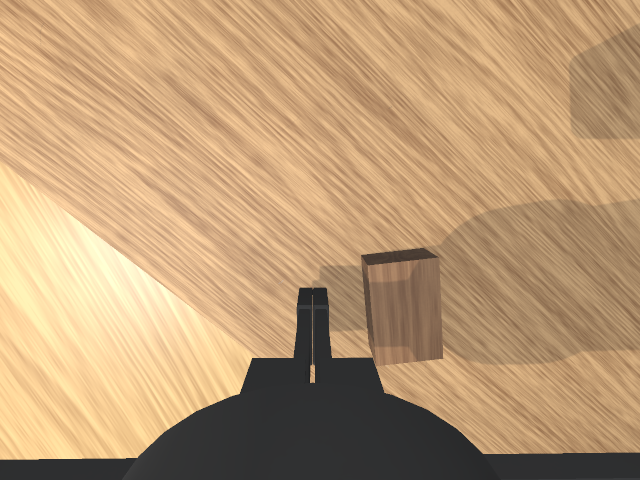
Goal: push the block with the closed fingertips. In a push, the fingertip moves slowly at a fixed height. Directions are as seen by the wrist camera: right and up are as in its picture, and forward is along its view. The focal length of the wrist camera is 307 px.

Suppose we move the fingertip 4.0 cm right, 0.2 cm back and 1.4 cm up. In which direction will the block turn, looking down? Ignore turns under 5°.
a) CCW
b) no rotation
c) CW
c
